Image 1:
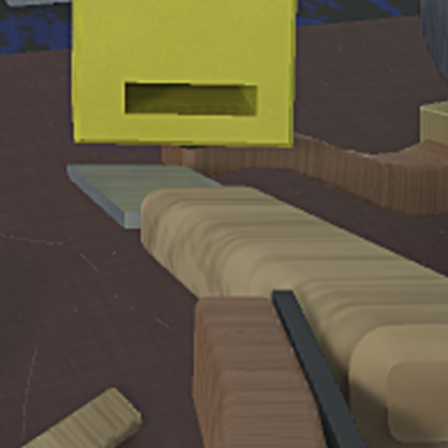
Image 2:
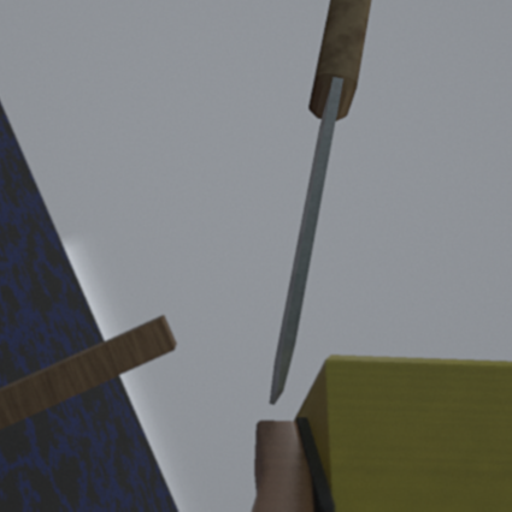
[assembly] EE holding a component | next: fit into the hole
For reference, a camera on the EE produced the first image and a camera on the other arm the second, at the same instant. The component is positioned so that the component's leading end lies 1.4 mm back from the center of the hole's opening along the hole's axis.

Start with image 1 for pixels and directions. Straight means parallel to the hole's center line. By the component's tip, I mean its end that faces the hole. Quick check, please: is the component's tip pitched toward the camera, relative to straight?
No

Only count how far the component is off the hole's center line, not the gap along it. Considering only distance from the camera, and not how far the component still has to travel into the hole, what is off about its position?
It is too far from the camera

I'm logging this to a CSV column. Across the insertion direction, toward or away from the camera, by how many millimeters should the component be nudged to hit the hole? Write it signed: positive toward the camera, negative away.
8

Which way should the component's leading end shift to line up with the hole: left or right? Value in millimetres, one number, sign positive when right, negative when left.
16
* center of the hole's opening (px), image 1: (191, 99)
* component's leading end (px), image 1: (120, 167)
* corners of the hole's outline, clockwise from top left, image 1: (125, 82), (257, 85), (257, 116), (124, 113)
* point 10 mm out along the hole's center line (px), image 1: (197, 113)
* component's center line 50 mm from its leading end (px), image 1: (179, 205)
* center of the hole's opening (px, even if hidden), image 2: (361, 390)
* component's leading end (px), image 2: (275, 398)
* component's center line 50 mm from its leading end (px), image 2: (320, 158)
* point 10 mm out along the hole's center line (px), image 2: (356, 330)
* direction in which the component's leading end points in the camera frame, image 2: [-0.22, 0.87, -0.43]
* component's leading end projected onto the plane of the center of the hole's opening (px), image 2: (275, 406)
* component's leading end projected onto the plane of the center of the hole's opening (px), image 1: (120, 165)

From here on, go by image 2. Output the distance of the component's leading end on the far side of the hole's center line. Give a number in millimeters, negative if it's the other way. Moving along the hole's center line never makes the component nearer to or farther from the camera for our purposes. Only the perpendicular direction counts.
11
